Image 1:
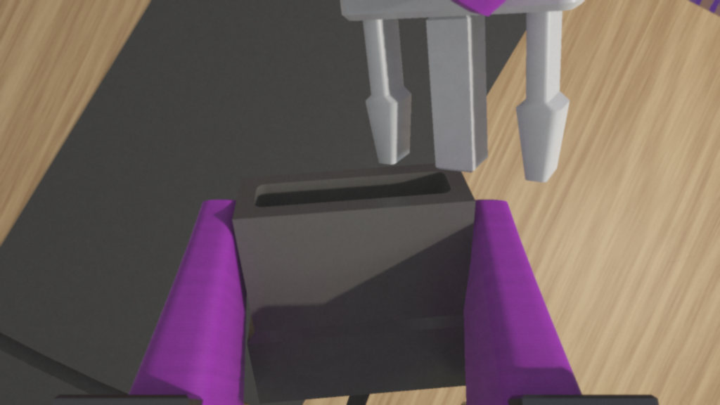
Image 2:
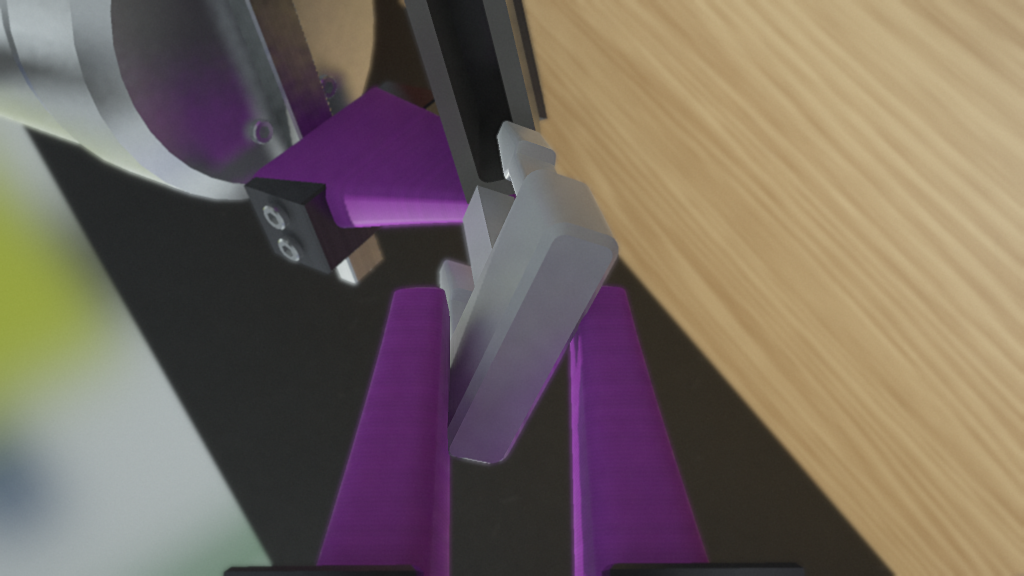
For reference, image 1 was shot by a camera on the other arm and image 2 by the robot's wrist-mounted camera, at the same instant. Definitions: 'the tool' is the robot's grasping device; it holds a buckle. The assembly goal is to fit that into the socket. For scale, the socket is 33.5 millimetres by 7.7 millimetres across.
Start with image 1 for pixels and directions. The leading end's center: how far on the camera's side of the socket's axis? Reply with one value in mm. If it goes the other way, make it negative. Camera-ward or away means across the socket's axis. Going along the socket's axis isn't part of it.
0
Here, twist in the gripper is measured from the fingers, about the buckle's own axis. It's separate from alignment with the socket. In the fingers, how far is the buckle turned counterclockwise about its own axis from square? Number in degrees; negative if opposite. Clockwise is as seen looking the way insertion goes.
-23
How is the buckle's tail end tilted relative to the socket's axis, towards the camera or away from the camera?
away
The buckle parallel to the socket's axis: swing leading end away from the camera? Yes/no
yes
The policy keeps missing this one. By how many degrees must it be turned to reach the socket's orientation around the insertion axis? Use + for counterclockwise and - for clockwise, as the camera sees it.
37°
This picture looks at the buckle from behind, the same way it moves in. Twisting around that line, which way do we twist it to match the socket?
Counterclockwise.
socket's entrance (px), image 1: (352, 188)
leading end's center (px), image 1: (462, 164)
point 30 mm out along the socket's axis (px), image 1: (341, 9)
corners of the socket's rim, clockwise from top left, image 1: (257, 184), (443, 170), (452, 192), (253, 207)
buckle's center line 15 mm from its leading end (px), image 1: (458, 74)
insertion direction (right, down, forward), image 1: [0.05, 0.85, 0.53]
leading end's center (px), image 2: (487, 207)
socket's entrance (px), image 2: (477, 86)
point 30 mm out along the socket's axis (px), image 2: (478, 191)
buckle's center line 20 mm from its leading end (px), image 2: (503, 272)
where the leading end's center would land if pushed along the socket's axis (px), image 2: (487, 191)
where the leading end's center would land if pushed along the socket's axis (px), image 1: (460, 189)
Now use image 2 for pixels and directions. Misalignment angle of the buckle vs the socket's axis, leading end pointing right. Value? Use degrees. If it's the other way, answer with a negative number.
-6
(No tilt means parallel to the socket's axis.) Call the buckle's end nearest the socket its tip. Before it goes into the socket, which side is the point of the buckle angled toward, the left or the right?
It's angled toward the left.
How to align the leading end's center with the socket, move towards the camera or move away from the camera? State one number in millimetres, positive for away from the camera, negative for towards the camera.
-19
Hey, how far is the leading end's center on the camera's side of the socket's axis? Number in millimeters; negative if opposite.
-19
